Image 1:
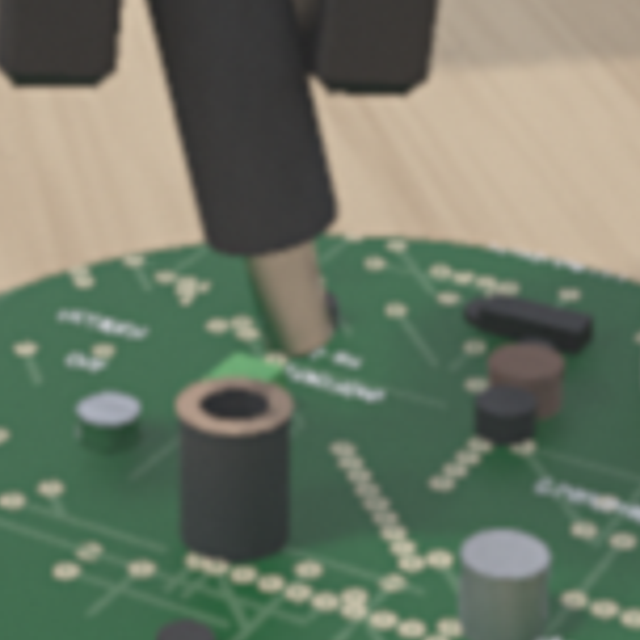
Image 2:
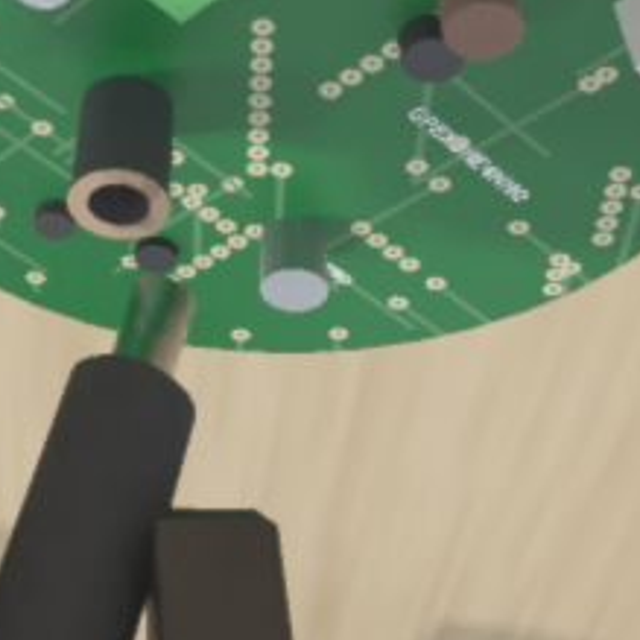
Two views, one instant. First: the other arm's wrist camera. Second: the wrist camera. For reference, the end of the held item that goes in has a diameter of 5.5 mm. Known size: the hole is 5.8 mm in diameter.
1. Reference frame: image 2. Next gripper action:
Tilt the held item's tail end 12 degrees right, pivoting on its leading end. Shift the held item 4.7 mm left and 3.1 mm toward the camera. Then push it straight in.
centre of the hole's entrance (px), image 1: (234, 404)
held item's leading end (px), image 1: (300, 345)
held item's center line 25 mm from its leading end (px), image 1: (232, 58)
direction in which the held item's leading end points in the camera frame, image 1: [0.22, 0.89, 0.40]
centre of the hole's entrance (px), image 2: (118, 204)
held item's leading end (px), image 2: (166, 290)
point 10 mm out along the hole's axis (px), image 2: (110, 297)
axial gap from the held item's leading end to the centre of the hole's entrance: 6.4 mm
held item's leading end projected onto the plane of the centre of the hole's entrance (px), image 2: (169, 231)
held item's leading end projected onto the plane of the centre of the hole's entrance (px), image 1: (299, 417)
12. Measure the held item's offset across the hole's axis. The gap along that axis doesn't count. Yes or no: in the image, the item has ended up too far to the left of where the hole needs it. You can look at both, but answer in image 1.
No
